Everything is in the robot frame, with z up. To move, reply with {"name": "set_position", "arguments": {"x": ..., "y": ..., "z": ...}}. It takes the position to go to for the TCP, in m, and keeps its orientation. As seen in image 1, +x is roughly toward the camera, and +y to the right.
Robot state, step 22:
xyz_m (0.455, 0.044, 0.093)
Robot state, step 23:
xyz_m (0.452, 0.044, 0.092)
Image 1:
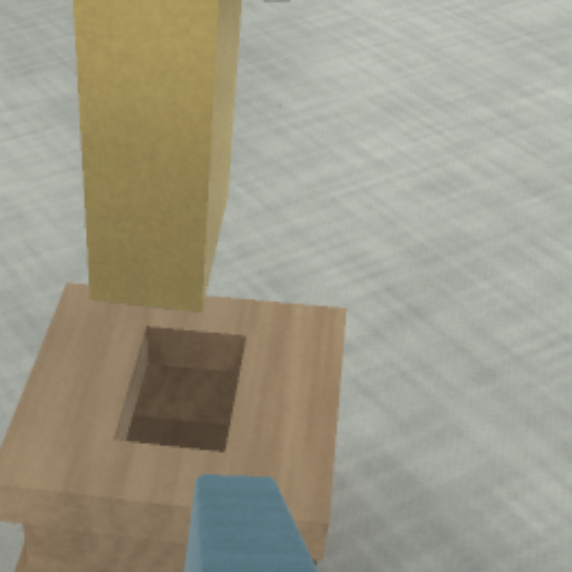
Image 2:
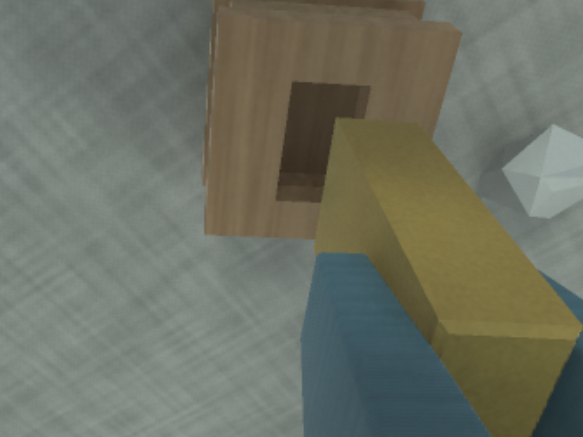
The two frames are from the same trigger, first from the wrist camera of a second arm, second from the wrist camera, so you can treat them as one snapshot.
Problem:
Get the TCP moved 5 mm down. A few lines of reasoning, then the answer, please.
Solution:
Now at (0.452, 0.044, 0.092)
Move by (0.000, 0.000, -0.005)
x: 0.452 + 0.000 = 0.452
y: 0.044 + 0.000 = 0.044
z: 0.092 - 0.005 = 0.087
Final answer: {"name": "set_position", "arguments": {"x": 0.452, "y": 0.044, "z": 0.087}}
